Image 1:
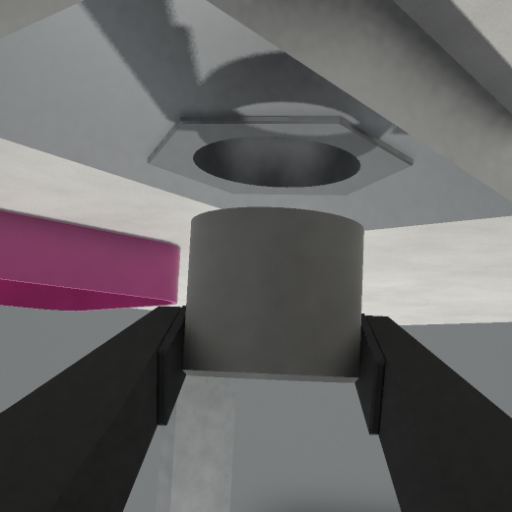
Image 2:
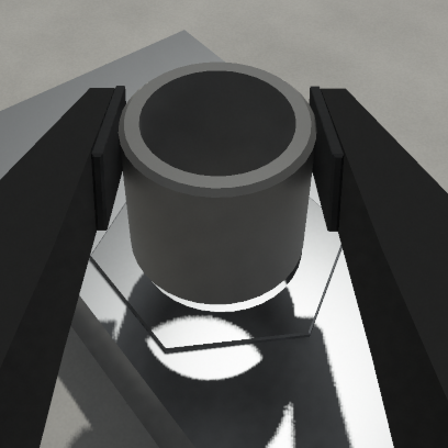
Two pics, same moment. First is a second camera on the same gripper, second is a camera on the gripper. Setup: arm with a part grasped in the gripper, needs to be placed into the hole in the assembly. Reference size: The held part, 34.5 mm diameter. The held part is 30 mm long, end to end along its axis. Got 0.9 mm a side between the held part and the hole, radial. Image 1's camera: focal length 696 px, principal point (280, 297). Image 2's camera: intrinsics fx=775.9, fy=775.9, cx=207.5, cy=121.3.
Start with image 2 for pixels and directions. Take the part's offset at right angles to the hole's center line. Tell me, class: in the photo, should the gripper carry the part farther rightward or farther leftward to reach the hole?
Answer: It should carry it farther rightward.

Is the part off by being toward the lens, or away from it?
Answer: Toward the lens, 10.3 mm.
